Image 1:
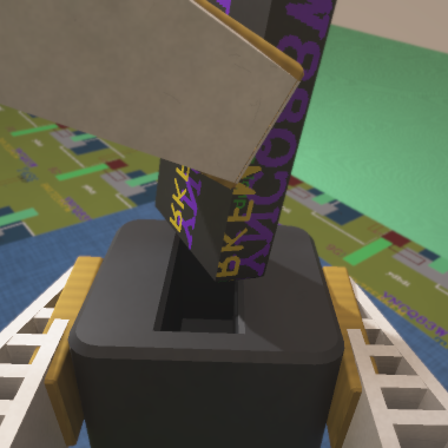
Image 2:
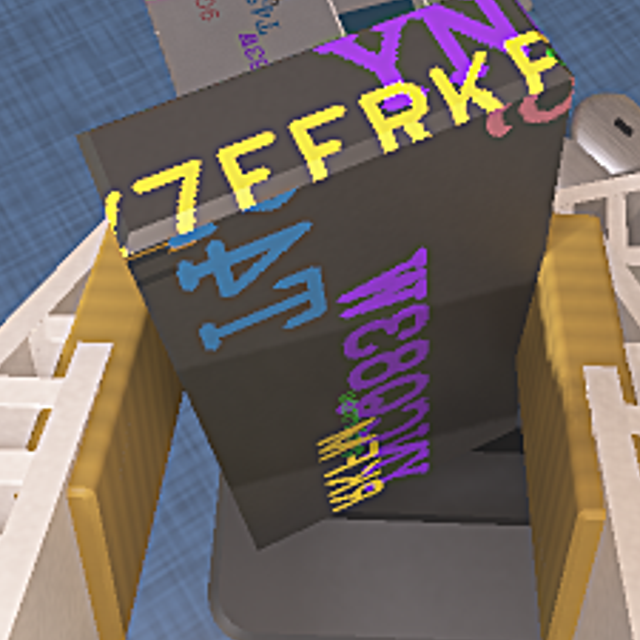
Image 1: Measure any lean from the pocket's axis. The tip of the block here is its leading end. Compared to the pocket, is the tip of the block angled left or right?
Left.

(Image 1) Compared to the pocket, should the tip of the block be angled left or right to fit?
Right.

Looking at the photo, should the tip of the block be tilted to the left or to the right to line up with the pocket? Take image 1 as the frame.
To the right.

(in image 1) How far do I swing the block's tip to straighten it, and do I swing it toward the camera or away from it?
2°, away from the camera

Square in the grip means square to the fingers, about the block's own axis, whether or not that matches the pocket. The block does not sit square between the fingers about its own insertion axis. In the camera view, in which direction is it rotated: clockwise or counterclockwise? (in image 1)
Counterclockwise

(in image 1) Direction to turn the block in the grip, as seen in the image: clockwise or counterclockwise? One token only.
clockwise

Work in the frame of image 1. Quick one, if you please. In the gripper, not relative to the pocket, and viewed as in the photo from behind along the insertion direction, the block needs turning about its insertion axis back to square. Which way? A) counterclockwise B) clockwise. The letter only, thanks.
B

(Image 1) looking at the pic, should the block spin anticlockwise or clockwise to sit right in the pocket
clockwise

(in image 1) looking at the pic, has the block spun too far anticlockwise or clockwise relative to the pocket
anticlockwise

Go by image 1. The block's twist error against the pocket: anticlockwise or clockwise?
The twist error is anticlockwise.

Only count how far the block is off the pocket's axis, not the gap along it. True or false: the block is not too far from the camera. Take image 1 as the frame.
False

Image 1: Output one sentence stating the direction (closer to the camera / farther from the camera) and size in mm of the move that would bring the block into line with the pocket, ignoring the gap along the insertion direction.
Move it 6.6 mm closer to the camera.

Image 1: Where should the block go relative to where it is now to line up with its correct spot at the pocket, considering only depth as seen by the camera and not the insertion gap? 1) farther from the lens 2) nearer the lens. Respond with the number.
2
